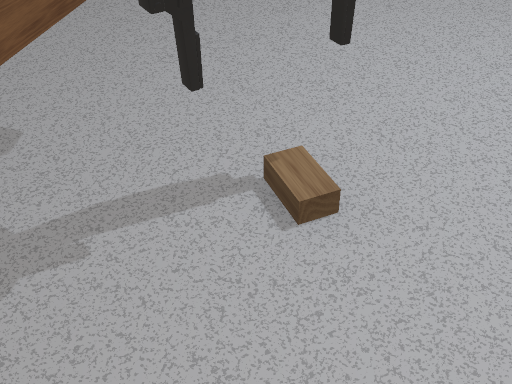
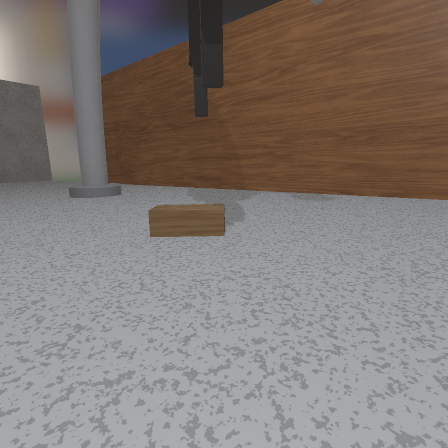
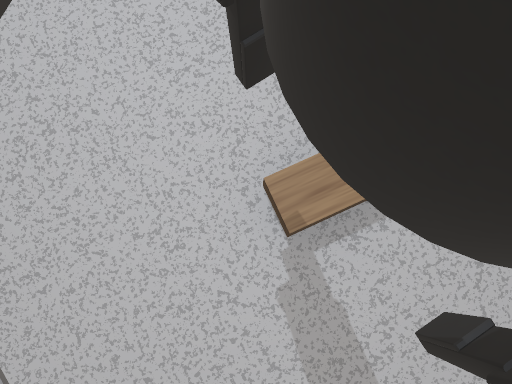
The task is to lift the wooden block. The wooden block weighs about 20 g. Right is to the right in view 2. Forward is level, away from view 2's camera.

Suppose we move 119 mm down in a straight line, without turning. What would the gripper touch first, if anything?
The table
